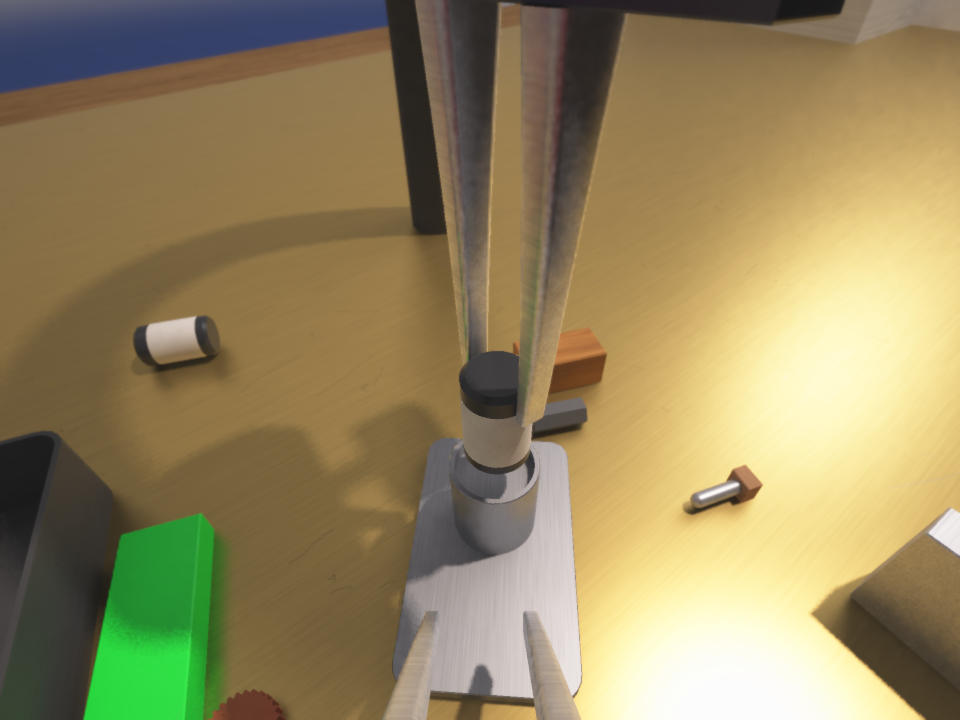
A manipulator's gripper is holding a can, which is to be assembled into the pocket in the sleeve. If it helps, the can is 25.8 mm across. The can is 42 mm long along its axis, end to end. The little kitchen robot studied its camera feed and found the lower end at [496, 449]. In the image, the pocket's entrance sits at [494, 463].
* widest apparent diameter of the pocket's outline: 80 px
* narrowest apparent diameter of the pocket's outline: 67 px
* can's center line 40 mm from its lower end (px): [497, 377]
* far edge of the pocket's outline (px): [494, 431]
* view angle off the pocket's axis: 35°
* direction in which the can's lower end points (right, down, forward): [0.02, 0.72, 0.70]
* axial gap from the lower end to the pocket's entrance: 12 mm
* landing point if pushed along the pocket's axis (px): [496, 466]
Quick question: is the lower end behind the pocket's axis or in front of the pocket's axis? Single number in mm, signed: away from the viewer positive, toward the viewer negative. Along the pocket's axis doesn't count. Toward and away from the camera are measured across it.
-2
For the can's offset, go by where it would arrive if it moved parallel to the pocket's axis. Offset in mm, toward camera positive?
2 mm
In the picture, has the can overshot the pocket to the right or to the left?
It has overshot to the right.
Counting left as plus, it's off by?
-1 mm
